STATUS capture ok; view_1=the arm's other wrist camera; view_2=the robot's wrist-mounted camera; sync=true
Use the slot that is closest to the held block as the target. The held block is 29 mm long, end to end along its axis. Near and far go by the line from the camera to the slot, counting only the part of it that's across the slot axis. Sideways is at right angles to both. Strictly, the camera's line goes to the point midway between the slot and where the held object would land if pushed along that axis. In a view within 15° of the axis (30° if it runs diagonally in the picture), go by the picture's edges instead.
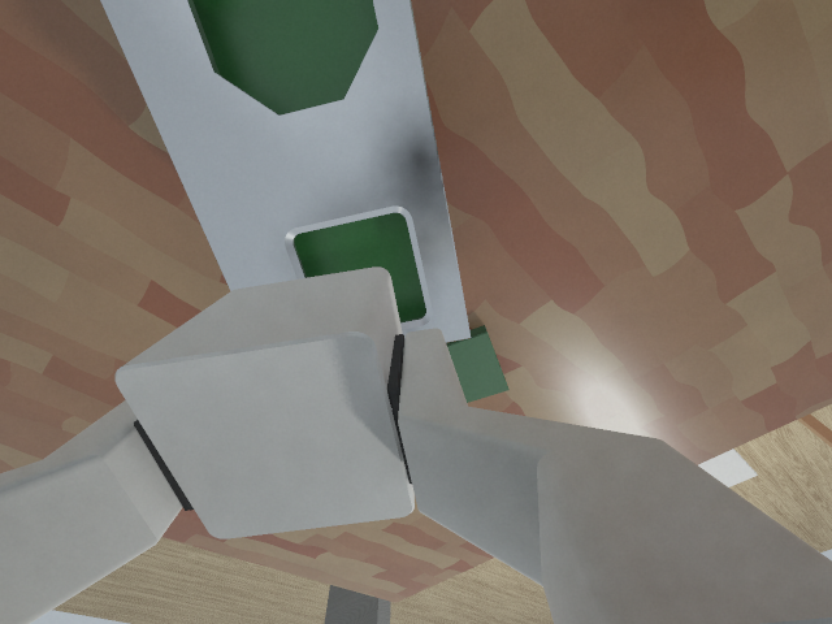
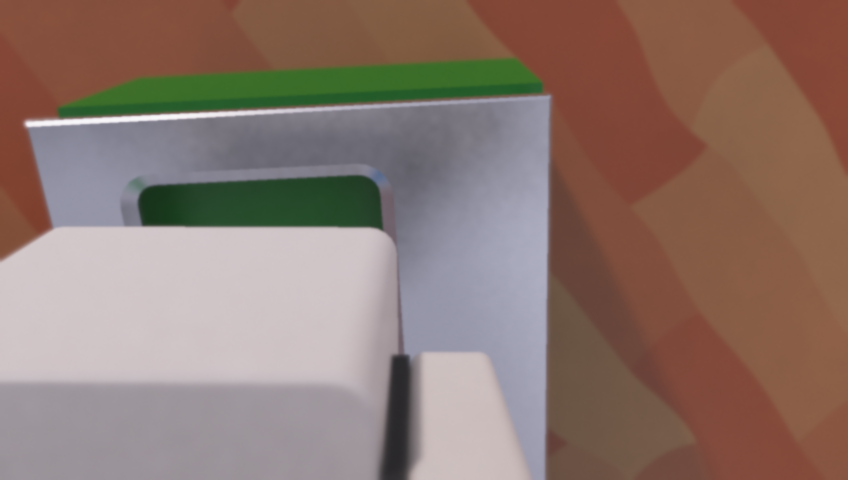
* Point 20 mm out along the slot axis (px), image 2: (237, 362)
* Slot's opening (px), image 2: (269, 295)
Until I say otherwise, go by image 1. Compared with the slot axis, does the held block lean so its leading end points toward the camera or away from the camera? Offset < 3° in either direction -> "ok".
ok
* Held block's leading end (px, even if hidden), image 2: (233, 383)
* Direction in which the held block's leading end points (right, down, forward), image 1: [-0.01, -0.37, 0.93]
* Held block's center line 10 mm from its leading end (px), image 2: (205, 438)
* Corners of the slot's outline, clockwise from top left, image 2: (129, 188), (378, 176), (394, 391), (173, 401)
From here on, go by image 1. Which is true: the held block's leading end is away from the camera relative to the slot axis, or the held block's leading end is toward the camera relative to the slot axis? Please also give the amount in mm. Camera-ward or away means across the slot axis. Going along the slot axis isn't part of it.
Away, 6 mm
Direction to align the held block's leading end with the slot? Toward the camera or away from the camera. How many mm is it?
Toward, 6 mm
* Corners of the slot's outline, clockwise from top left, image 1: (288, 236), (403, 210), (428, 319), (325, 339)
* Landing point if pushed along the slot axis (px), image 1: (355, 297)
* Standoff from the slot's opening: 34 mm
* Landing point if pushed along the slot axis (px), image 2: (289, 262)
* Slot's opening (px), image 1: (361, 279)
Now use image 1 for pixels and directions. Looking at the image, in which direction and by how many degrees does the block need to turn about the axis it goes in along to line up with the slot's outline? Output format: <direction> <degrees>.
counterclockwise 3
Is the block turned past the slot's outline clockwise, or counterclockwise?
clockwise
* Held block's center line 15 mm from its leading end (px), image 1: (308, 391)
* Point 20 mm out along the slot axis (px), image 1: (348, 303)
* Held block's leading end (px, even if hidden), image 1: (328, 349)
